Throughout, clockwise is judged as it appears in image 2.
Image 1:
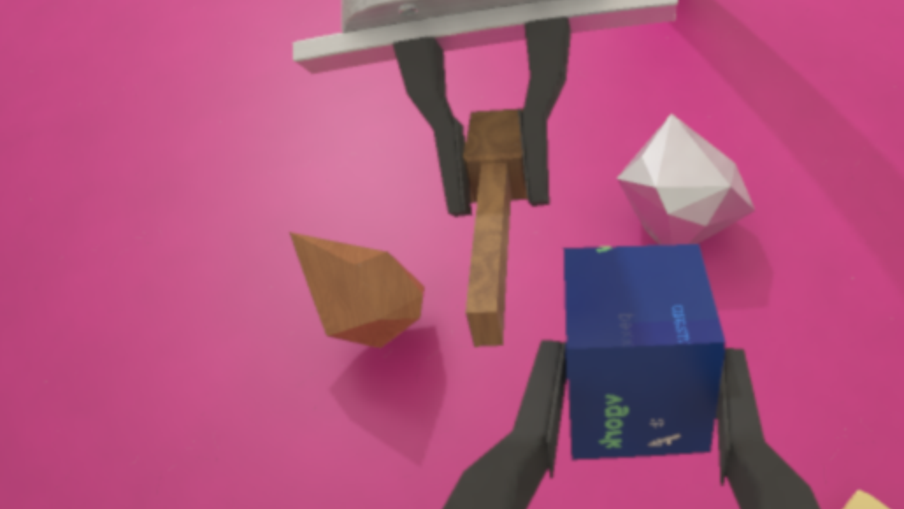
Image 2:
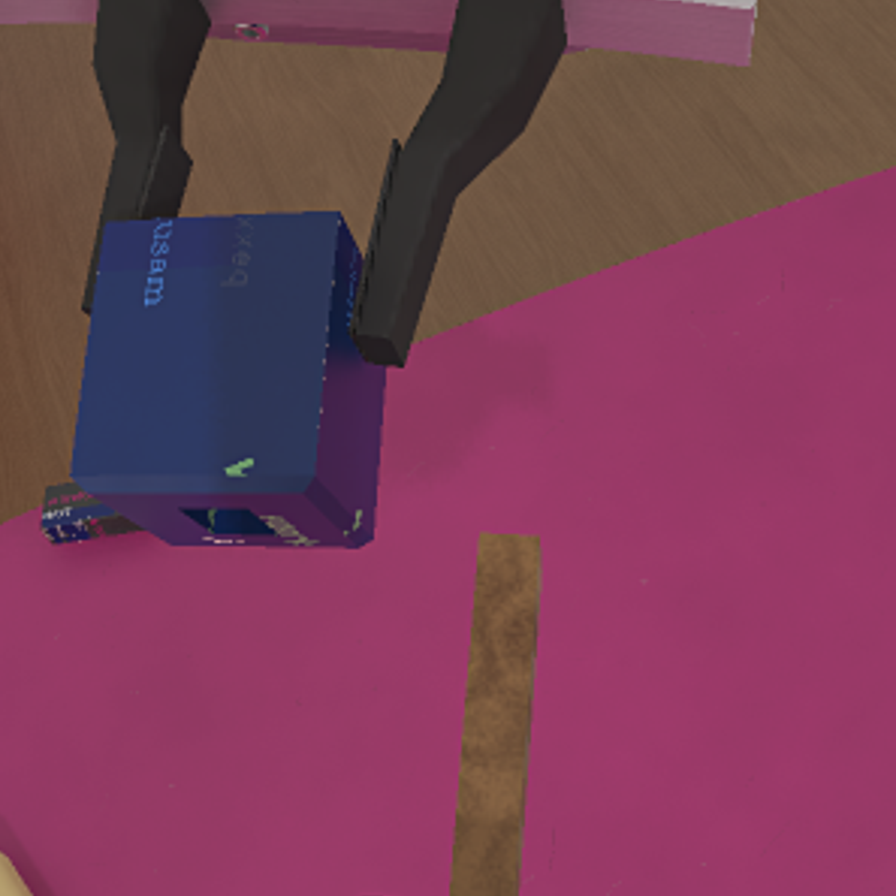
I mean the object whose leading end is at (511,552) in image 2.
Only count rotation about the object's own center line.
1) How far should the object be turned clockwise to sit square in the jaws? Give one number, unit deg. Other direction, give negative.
+4
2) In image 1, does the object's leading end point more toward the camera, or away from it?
Toward
